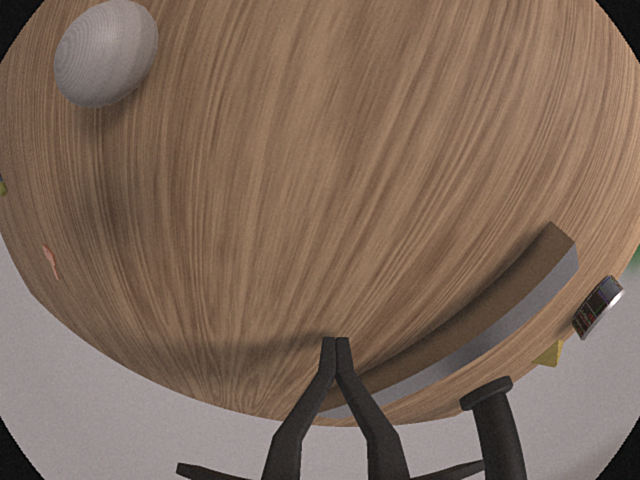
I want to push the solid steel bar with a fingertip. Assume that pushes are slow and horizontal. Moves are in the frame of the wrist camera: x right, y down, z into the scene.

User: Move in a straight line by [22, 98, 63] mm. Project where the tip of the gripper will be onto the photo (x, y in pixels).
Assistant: [351, 400]

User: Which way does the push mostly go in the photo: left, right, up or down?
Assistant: down

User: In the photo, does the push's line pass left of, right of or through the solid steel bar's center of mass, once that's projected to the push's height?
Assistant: Left of it

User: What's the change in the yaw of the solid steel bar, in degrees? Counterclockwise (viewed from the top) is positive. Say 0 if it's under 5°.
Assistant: 14
